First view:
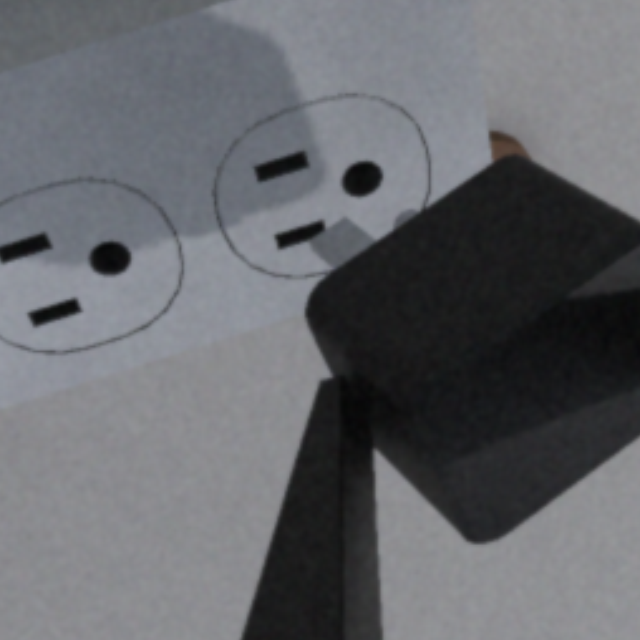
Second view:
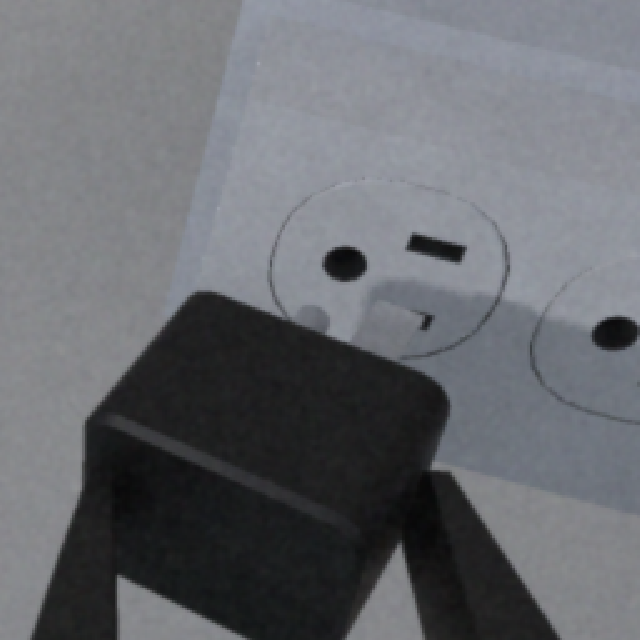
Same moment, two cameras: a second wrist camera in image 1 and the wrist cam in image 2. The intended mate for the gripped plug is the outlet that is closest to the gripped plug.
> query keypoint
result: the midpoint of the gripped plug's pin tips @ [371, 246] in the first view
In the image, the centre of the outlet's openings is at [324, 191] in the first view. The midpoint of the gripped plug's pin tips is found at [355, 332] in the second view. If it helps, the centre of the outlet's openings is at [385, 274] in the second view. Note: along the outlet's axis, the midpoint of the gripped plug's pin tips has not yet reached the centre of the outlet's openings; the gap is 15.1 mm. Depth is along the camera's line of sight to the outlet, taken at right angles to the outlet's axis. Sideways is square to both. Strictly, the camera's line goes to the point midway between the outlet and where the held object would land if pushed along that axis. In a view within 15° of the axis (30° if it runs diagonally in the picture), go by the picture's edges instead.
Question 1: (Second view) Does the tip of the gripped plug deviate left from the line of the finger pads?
No
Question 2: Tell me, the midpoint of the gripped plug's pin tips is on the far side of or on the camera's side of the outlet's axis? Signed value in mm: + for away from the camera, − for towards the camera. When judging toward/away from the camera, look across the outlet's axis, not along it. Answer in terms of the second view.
-1.4
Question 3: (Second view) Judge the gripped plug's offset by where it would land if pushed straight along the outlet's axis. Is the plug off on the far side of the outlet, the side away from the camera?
No
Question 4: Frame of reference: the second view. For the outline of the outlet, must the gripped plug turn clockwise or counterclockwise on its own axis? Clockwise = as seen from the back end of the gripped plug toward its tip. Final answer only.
Clockwise
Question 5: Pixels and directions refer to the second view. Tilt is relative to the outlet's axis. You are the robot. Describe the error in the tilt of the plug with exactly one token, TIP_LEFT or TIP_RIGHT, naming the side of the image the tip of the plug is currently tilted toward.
TIP_RIGHT
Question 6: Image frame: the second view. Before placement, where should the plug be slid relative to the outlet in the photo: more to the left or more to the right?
It should be slid more to the right.
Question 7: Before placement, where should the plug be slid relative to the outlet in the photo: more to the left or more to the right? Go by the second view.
It should be slid more to the right.
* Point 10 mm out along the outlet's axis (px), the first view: [339, 229]
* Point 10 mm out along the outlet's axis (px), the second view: [380, 318]
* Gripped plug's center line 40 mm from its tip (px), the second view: [220, 530]
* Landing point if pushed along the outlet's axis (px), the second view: [364, 265]
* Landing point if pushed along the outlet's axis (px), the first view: [346, 188]
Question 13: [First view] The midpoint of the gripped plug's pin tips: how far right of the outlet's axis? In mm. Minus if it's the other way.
+3.2
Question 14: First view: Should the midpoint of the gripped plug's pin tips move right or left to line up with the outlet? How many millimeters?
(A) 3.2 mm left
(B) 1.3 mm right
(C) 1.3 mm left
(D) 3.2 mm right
A
